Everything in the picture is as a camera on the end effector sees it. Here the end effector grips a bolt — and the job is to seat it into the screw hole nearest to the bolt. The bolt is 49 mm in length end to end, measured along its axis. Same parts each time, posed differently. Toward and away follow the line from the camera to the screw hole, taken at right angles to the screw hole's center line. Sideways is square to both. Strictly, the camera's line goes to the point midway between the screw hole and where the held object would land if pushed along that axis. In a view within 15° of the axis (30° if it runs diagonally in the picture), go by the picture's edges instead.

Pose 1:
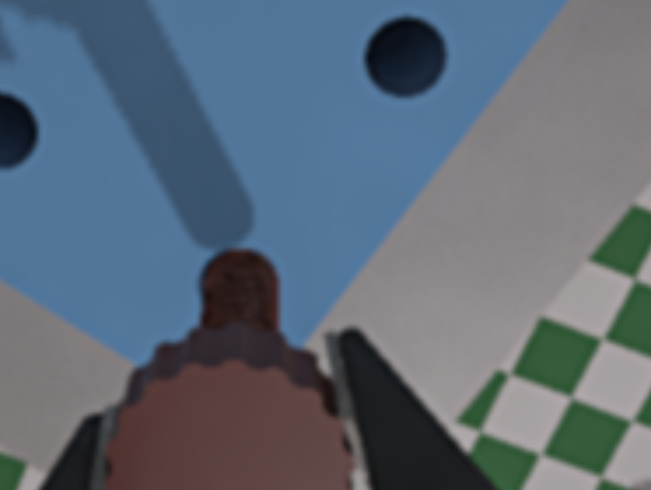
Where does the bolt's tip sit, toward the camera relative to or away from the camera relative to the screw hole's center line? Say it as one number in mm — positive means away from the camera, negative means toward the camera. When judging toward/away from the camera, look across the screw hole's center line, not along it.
-3
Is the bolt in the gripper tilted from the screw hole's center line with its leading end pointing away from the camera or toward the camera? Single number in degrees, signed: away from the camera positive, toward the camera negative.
-1
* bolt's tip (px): x=242, y=281
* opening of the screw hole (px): x=236, y=285
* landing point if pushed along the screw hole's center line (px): x=241, y=263

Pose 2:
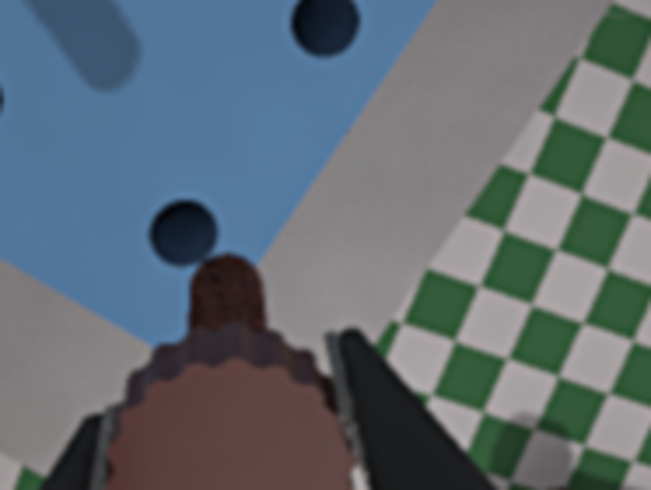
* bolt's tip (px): x=226, y=286
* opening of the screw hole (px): x=183, y=233
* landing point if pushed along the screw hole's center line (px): x=193, y=229

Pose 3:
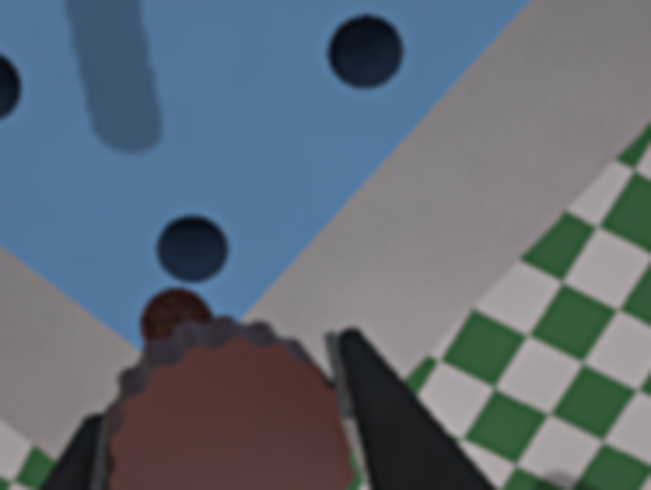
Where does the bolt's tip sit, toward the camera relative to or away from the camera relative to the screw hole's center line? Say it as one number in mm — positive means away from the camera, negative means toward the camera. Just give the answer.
2
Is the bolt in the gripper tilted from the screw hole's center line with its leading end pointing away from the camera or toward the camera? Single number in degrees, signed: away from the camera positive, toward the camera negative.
8
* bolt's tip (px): x=175, y=321
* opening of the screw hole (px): x=192, y=249
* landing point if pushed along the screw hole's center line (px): x=180, y=264

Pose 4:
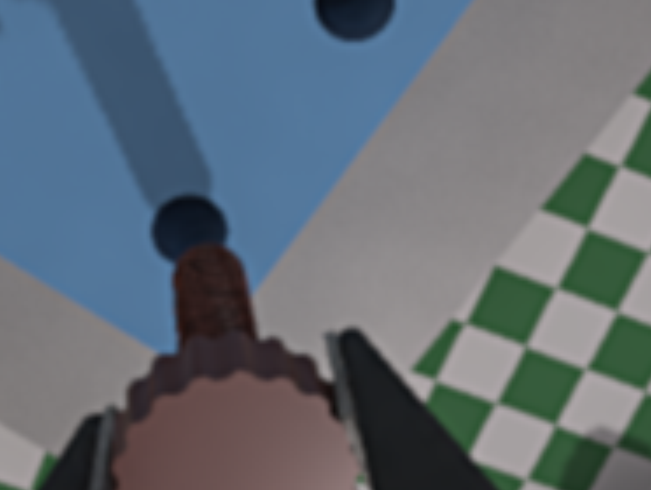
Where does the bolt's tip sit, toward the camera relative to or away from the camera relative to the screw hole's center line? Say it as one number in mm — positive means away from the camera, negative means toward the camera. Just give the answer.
3
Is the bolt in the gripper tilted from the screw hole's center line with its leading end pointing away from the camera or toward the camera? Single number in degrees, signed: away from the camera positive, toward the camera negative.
-2
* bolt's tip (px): x=209, y=276
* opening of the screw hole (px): x=189, y=231
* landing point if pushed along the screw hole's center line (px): x=207, y=248

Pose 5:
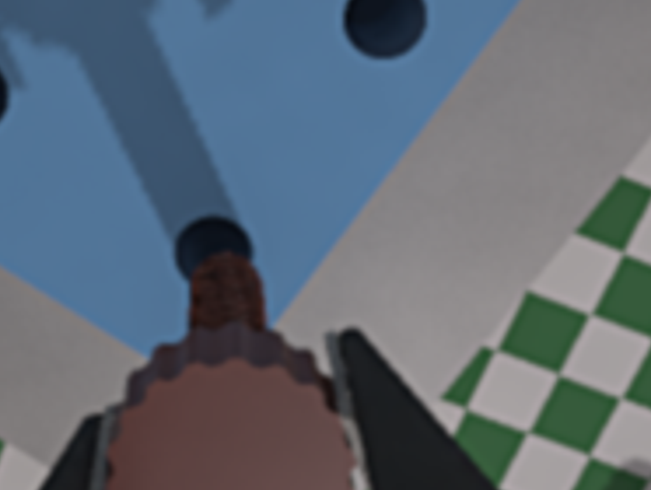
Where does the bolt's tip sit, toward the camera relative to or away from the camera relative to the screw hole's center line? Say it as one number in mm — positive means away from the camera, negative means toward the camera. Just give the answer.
3
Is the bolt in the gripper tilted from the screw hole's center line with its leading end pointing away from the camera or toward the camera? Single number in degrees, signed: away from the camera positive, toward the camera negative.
0
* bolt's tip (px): x=226, y=286
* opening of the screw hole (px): x=213, y=253
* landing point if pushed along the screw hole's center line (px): x=226, y=274

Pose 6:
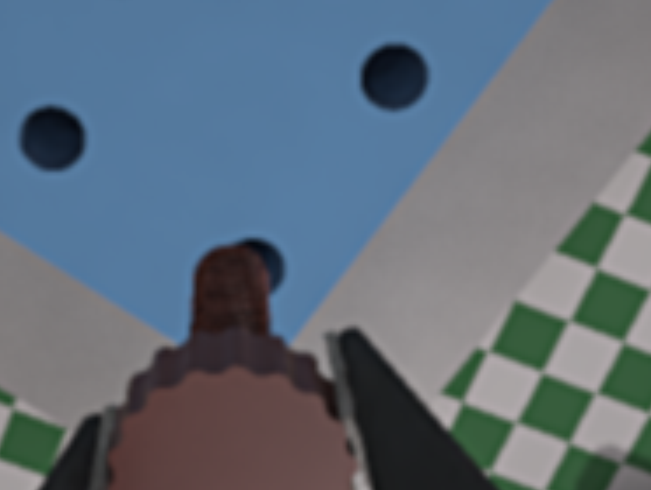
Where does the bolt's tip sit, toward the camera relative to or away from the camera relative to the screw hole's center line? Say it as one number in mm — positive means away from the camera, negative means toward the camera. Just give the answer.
-13
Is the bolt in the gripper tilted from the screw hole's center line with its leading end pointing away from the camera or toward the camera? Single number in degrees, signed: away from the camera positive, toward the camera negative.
-3
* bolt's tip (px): x=229, y=277
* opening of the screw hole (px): x=252, y=269
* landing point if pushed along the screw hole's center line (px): x=227, y=194

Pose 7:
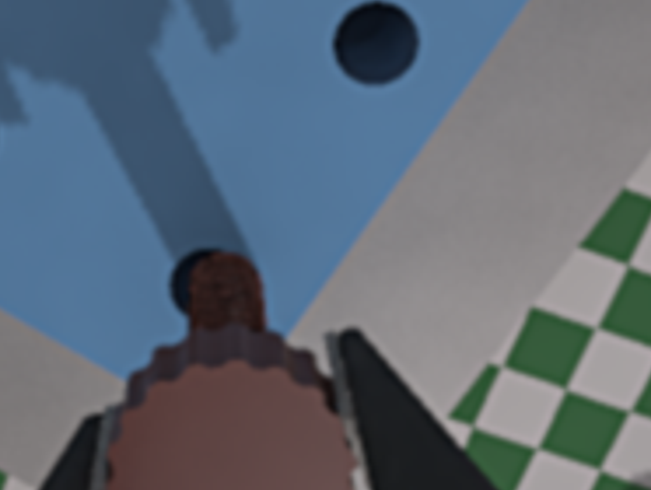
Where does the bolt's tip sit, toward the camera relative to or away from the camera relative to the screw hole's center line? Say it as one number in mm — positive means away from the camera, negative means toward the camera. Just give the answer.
0
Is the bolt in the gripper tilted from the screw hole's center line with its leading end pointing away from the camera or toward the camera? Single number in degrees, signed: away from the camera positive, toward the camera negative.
0
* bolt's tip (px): x=226, y=285
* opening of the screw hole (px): x=209, y=286
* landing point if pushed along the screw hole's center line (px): x=225, y=283

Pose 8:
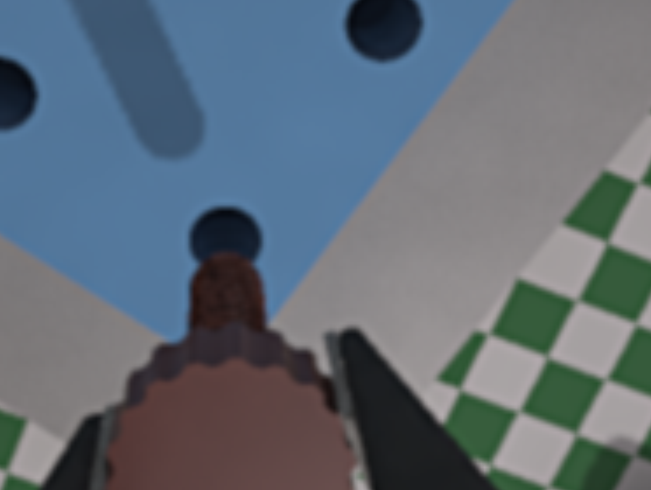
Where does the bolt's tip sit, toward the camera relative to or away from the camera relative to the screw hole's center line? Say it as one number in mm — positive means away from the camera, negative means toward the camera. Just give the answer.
0
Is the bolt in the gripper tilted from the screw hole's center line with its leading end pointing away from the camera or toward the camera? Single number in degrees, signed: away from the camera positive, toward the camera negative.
0
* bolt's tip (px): x=226, y=286
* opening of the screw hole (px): x=225, y=241
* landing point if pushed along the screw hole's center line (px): x=225, y=241
